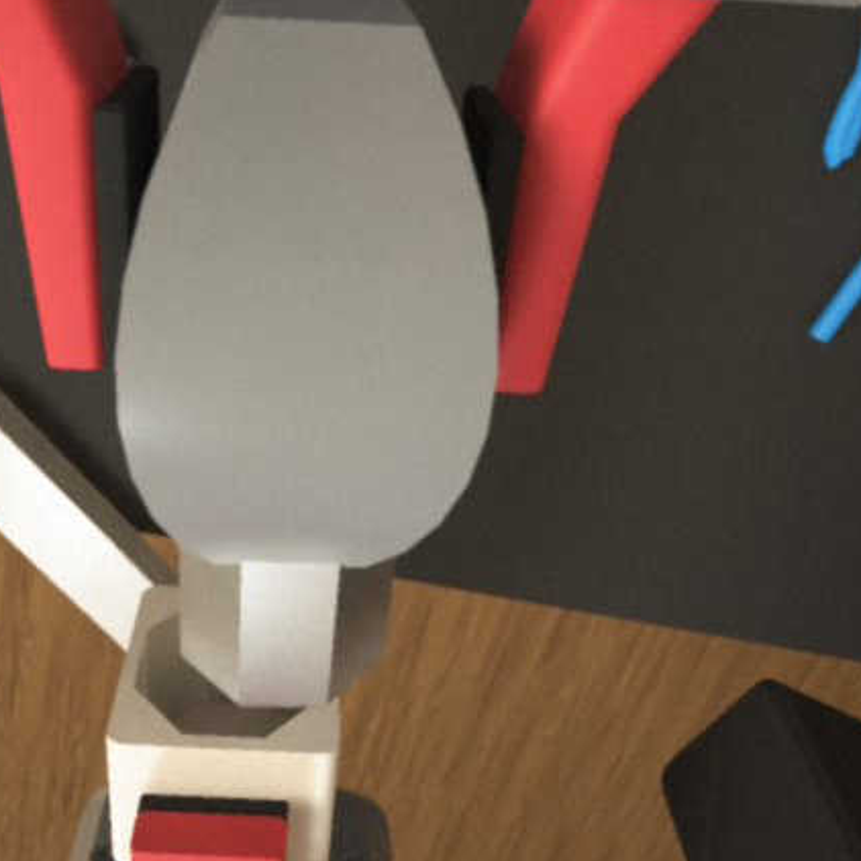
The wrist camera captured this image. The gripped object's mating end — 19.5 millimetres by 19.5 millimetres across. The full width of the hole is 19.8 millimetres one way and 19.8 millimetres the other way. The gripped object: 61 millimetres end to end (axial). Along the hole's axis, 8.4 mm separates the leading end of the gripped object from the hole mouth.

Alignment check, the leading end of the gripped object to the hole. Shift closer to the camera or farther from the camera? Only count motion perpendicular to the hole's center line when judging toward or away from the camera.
Farther
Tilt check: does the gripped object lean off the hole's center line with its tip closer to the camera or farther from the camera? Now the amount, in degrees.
2.3° farther
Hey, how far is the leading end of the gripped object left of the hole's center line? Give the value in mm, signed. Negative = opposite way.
-5.0
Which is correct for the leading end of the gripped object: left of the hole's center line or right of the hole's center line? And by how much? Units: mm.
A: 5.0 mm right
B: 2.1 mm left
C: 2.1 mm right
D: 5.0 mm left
A
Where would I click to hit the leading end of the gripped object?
(282, 631)
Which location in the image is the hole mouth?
(232, 661)
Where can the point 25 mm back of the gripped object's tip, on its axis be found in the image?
(293, 422)
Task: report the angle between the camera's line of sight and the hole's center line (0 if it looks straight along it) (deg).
45.1
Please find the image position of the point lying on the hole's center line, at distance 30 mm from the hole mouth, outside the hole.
(238, 422)
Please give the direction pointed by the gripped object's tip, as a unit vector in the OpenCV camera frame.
[-0.06, 0.88, 0.47]
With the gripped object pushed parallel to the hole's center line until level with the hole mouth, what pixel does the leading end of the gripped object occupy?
(278, 693)
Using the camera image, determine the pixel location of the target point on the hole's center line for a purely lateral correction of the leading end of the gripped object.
(233, 601)
